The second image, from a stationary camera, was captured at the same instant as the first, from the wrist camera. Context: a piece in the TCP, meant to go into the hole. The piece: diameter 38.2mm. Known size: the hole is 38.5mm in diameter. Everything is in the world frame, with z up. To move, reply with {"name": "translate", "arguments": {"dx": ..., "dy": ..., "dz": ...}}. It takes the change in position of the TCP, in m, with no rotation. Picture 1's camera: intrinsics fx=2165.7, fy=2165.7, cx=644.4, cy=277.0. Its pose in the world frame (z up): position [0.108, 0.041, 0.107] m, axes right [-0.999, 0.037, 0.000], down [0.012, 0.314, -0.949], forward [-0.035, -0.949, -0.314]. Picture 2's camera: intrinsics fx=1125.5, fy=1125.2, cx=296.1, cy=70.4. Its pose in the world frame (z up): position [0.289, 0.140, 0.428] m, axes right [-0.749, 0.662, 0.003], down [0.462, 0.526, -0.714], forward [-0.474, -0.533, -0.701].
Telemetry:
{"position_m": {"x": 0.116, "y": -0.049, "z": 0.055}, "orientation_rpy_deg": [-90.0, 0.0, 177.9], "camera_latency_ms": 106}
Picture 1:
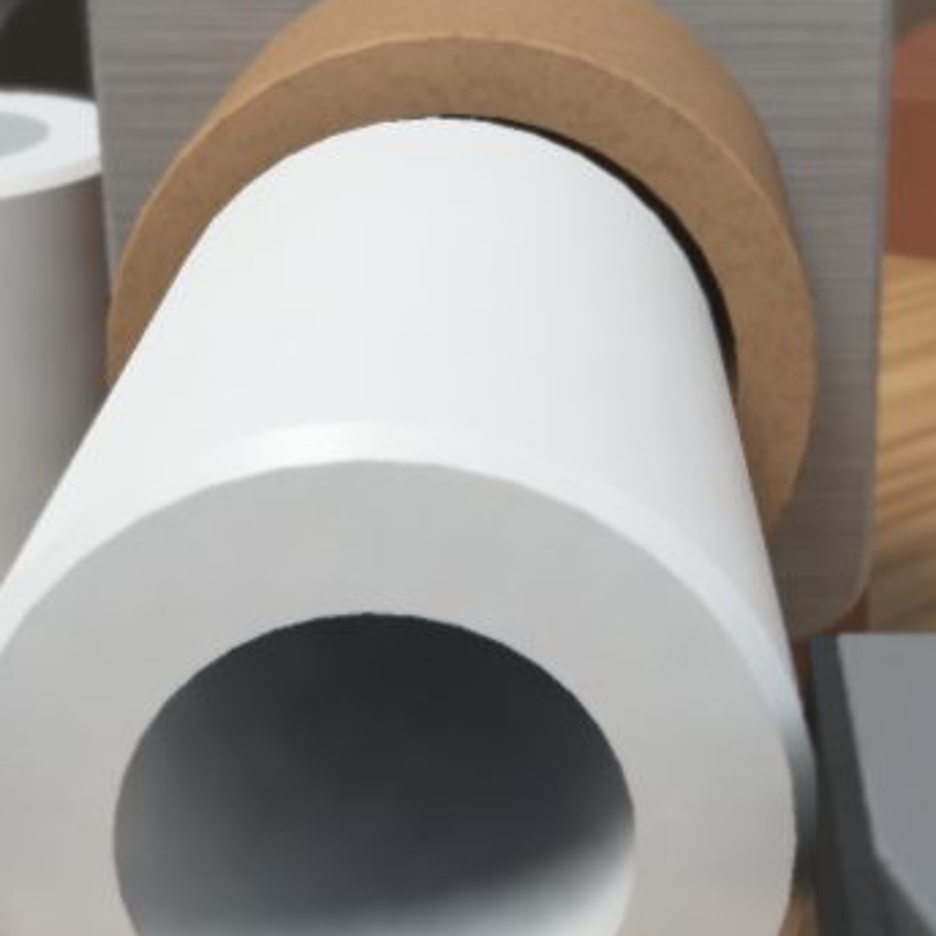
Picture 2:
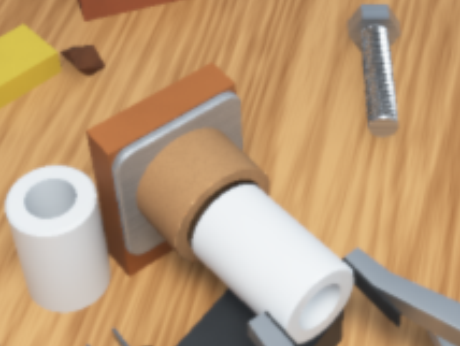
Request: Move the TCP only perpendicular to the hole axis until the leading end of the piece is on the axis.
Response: {"name": "translate", "arguments": {"dx": -0.001, "dy": 0.000, "dz": -0.001}}
